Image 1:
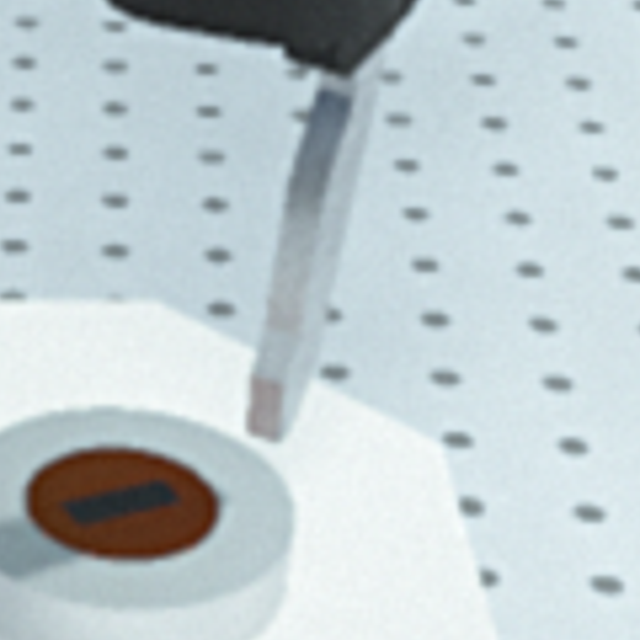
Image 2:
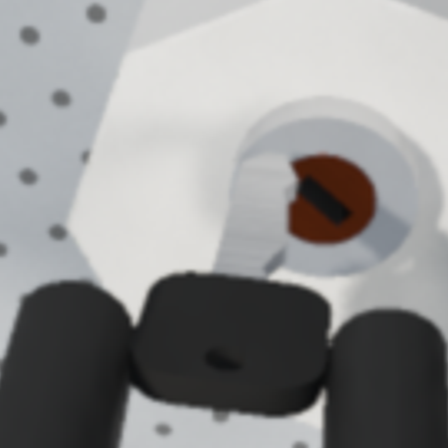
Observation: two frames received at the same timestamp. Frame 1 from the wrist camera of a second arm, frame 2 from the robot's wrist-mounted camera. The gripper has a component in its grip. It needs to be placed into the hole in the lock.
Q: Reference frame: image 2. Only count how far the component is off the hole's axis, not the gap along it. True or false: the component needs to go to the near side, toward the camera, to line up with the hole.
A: False

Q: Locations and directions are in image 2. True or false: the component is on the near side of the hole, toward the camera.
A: True

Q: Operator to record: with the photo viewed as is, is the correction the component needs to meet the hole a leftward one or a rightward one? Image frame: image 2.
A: Rightward

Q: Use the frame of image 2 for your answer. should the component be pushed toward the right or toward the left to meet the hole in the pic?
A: toward the right

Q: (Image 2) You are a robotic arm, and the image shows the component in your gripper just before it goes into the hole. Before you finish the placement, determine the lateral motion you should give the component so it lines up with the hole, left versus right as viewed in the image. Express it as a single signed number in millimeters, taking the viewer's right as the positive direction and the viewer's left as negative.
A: +6 mm

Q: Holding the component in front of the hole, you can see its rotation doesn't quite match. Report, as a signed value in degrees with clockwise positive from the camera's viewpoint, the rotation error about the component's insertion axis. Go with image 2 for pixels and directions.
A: -39 degrees

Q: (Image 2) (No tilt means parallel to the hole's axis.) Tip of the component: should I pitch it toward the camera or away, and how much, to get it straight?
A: Toward, 3°

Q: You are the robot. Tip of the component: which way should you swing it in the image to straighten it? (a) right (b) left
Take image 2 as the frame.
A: b
